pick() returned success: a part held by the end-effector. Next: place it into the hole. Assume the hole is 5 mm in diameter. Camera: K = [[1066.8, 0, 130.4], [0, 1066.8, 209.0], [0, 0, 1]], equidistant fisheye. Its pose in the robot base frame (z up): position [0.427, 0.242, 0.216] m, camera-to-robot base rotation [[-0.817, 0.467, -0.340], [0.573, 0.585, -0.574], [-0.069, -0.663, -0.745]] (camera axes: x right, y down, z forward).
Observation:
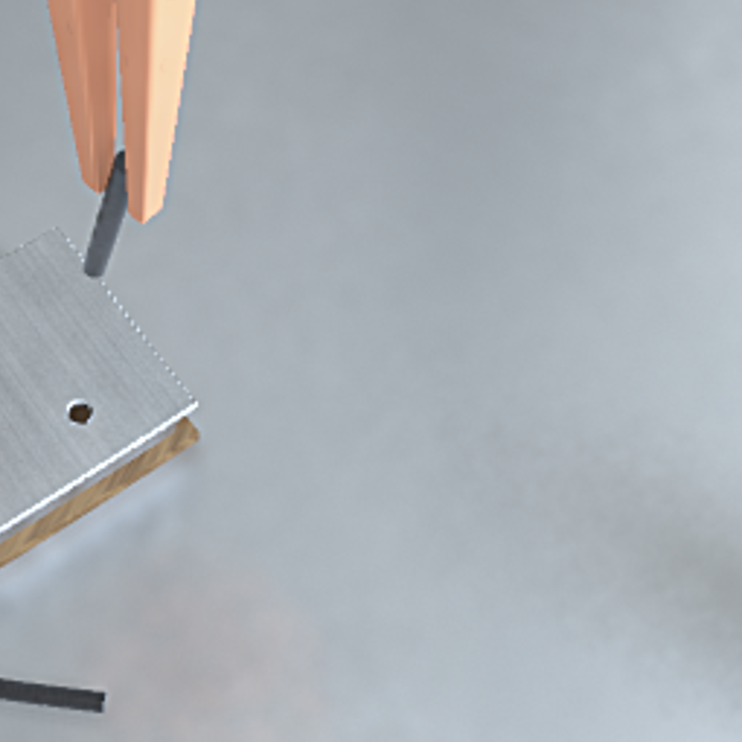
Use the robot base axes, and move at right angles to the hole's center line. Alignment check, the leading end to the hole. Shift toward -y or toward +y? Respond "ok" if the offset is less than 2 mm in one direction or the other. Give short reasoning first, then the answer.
Move to the right ≈ -3.4 mm, along [-0.83, 0.54, -0.10]
Move away from the viewer ≈ -13.4 mm, along [-0.55, -0.82, 0.14]
y: -3.4 × 0.54 + -13.4 × -0.82 = 9.2 mm
So: +y
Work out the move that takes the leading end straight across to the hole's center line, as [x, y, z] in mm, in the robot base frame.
[10.2, 9.2, -1.6]
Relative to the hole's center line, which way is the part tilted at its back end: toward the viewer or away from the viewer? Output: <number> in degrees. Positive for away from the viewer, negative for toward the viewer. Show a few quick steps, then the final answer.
Leading end at (94, 267)
30 mm back along its center line: (118, 192)
If it were straight, that would be at (94, 173)
The difference has a component of 17.2 px toward the viewer
At about 5.05 px/mm, that's 17.2 / 5.05 = 3.4 mm
Its back end leans asin(3.4 / 30) = 7° that way, so its leading end points away from the viewer
So: -7
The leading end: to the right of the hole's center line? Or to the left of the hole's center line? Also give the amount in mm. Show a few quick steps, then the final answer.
Leading end at (94, 267), hole at (79, 412)
Gap along the axis ≈ 38.2 mm
Pushed straight in, it lands at (94, 355)
Its miss has a component of 15.6 px to the right
Scale that way ≈ 4.66 px/mm
Offset = 15.6 / 4.66 = 3.3 mm
So: right, 3.3 mm
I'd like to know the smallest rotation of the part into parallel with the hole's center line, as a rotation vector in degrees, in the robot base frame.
[10, 3, 0]
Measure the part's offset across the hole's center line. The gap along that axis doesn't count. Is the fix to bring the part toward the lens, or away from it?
Toward the lens, 13.4 mm.
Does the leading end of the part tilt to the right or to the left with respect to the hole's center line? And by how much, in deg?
left, 7 deg
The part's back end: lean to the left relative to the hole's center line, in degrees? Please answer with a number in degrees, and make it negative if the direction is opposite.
-7
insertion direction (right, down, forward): [-0.03, 0.55, 0.83]
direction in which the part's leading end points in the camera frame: [-0.16, 0.45, 0.88]
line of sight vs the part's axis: 25 deg
